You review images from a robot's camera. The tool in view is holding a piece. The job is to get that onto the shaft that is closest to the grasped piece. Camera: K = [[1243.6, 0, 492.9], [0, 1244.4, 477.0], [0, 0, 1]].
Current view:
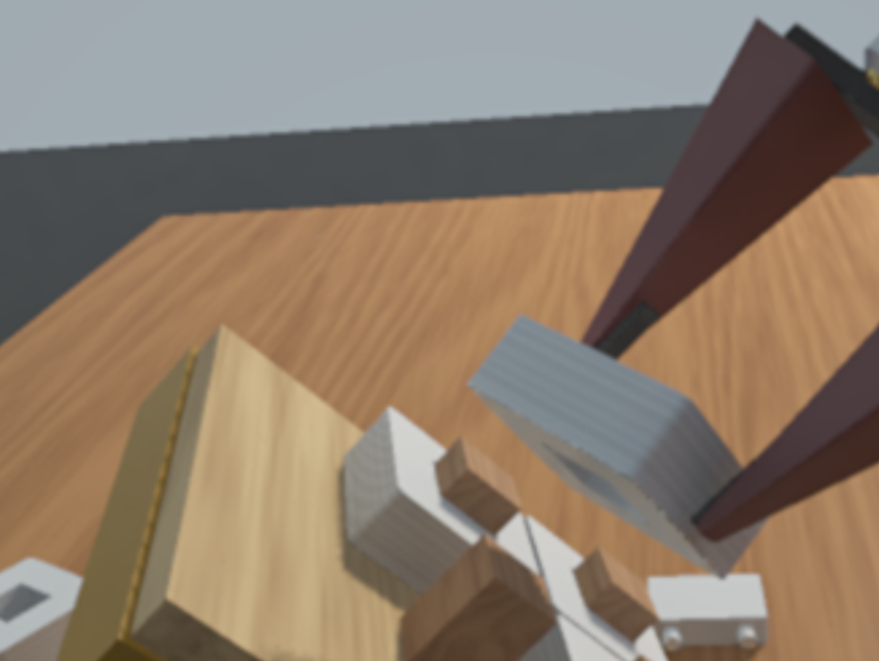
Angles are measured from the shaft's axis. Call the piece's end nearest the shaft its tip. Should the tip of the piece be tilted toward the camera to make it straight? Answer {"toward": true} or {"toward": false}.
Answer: {"toward": false}
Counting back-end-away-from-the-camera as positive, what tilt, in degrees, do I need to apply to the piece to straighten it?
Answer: -19 degrees
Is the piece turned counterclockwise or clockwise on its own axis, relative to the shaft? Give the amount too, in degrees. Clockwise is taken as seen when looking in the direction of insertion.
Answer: Counterclockwise, 25°
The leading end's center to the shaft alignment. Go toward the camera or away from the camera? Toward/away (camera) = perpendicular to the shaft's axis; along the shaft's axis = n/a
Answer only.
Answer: Away
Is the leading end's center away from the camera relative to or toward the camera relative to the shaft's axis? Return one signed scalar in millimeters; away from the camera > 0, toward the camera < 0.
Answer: -8.0
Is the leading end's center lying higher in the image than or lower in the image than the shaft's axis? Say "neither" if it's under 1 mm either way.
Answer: Higher
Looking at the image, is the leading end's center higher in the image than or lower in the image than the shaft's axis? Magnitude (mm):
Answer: Higher, 3.2 mm
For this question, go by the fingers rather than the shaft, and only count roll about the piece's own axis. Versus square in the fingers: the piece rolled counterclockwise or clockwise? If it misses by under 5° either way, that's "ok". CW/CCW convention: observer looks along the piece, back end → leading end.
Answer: ok
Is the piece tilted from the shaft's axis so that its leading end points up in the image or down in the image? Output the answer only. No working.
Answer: Down
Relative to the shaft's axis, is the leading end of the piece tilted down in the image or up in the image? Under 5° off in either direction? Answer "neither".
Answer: Down
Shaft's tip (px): [520, 577]
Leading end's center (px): [595, 483]
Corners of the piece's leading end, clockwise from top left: [462, 382], [629, 478], [727, 584], [569, 487]
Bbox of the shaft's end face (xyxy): [484, 532, 557, 623]
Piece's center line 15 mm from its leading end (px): [636, 429]
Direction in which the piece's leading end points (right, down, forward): [-0.60, 0.80, -0.08]
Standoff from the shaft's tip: 29.7 mm
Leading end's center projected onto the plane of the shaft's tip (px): [503, 574]
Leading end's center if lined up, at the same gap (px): [610, 489]
